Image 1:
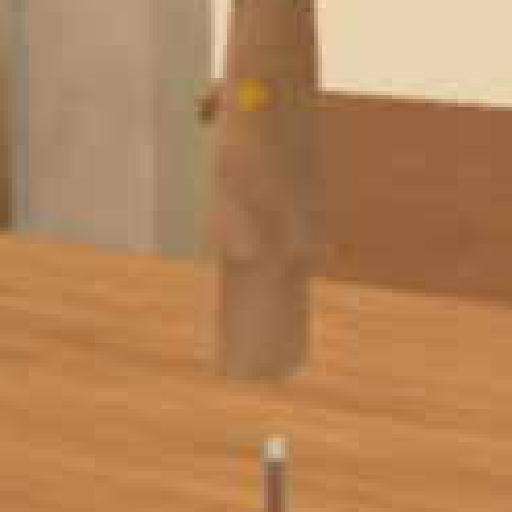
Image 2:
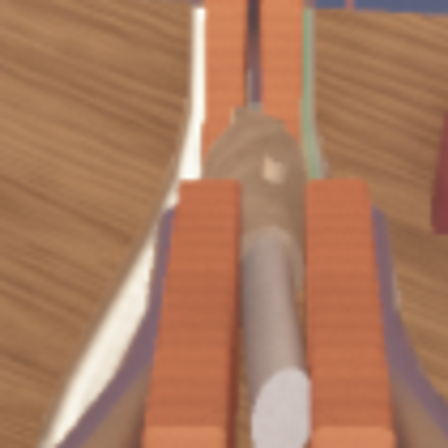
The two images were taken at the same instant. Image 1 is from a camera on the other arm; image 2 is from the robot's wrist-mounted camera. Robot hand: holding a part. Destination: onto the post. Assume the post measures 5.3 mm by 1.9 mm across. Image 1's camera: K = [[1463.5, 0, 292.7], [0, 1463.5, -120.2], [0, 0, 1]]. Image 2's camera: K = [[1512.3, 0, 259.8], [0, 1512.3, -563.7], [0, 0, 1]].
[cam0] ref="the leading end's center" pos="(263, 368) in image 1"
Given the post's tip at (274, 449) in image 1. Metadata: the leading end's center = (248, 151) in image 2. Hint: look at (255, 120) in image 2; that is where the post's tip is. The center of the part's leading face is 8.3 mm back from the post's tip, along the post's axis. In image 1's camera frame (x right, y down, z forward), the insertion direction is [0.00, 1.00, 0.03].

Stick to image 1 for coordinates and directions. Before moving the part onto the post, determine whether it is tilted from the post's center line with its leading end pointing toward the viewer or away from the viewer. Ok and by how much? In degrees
9° toward

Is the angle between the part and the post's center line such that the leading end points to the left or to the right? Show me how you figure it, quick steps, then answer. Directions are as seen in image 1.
Leading end at (263, 368)
30 mm back along its center line: (271, 71)
If it were straight, that would be at (262, 75)
The difference has a component of 8.6 px to the right
At about 9.72 px/mm, that's 8.6 / 9.72 = 0.9 mm
Its back end leans asin(0.9 / 30) = 2° that way, so its leading end points to the left
So: Left

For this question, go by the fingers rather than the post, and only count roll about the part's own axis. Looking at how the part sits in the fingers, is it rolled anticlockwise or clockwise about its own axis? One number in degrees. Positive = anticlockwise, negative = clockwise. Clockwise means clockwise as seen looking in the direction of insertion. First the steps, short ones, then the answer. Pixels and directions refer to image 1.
Across its leading end, its midline runs from (230, 365) to (295, 371)
Square in the fingers, that would run from (228, 367) to (297, 369)
So it's rolled about 17° clockwise
So: -17

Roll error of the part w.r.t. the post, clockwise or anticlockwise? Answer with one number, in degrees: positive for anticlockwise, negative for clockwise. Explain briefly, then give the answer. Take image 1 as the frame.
Across its leading end, its midline runs from (230, 365) to (295, 371)
Matched to the post, that would run from (228, 367) to (297, 369)
So it's rolled about 16° clockwise
So: -16

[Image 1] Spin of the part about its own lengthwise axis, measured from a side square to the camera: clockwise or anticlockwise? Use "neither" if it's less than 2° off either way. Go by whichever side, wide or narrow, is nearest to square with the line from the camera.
Clockwise
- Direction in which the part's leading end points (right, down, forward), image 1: [-0.03, 0.99, -0.13]
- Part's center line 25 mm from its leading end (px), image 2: (257, 223)
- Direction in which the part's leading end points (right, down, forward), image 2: [-0.05, 0.13, 0.99]
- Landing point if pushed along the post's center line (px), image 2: (247, 120)
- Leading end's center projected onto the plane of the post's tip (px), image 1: (263, 449)
